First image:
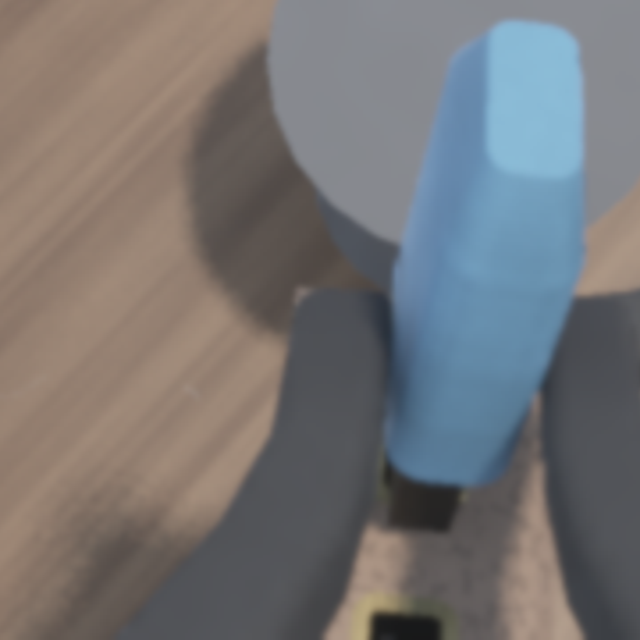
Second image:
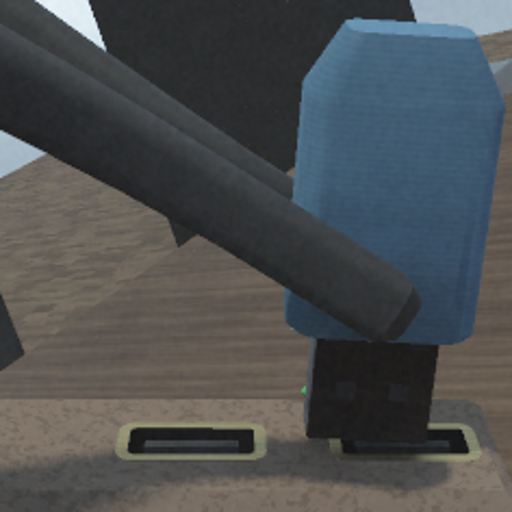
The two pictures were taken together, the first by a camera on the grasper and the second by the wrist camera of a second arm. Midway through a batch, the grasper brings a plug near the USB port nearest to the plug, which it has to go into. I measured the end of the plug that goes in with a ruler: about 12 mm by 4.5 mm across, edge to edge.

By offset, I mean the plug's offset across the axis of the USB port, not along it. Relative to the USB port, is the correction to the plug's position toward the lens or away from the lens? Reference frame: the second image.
Away from the lens
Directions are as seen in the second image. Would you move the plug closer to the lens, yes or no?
No
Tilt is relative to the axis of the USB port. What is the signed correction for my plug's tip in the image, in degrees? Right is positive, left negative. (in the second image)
4°
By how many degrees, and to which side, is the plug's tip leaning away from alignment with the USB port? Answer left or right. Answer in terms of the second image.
4 degrees, left
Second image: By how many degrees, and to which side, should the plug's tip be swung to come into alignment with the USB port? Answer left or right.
4 degrees, right
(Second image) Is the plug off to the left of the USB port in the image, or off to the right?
It's off to the left.
